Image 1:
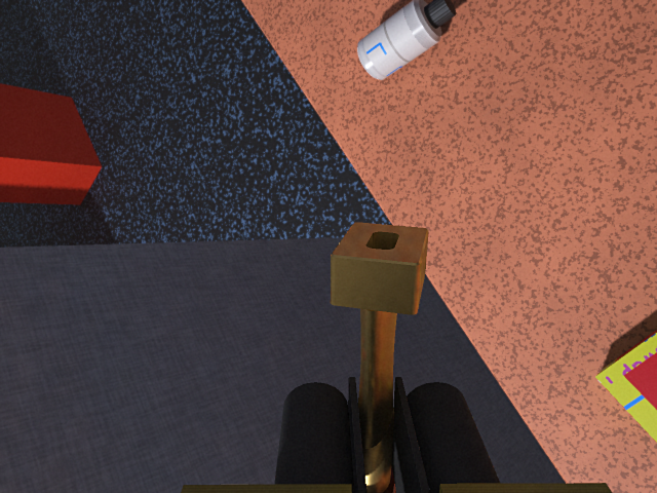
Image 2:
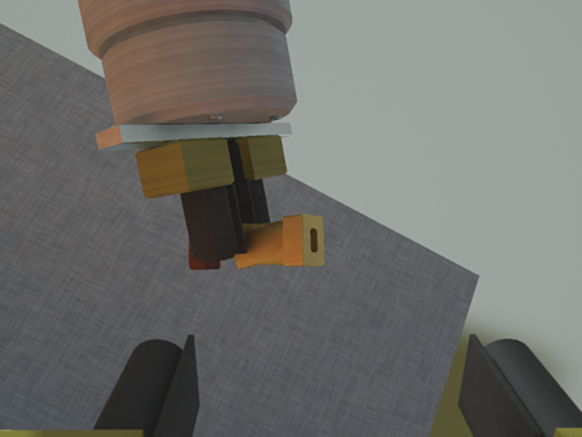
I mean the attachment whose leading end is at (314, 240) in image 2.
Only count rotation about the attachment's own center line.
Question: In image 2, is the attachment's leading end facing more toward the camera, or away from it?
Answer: Toward
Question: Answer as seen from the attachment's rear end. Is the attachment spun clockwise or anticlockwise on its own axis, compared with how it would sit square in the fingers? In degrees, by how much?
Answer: 15.3° anticlockwise
